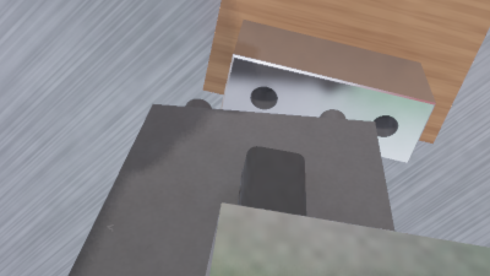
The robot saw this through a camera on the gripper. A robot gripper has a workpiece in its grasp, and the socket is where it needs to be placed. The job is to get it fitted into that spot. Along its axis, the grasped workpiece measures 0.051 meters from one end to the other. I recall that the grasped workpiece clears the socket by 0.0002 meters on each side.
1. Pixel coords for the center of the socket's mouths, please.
[324, 112]
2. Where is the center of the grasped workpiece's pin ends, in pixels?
[265, 113]
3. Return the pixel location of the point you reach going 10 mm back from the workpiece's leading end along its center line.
[261, 141]
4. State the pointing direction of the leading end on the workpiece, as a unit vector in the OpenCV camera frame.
[0.04, -0.44, 0.89]
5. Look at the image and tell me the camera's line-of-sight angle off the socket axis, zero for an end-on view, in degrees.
36
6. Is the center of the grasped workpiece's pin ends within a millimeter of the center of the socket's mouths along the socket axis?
no
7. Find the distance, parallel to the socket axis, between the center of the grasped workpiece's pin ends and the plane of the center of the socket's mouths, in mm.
7.0 mm
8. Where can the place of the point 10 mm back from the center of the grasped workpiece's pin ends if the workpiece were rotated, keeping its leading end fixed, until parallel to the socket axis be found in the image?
[261, 141]
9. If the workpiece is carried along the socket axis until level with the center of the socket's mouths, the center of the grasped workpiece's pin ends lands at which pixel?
[268, 96]
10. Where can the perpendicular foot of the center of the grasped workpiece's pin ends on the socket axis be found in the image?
[325, 130]
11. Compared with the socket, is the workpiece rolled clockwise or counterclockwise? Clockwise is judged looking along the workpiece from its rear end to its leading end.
counterclockwise
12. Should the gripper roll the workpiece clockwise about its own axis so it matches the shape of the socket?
yes
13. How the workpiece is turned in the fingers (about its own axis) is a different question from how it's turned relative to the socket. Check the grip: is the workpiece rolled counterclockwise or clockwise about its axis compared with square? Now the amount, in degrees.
9° counterclockwise
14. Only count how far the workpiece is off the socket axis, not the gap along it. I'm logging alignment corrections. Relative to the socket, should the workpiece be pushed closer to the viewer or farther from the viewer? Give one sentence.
It should be pushed farther from the viewer.
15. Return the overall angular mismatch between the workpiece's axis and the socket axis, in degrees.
0
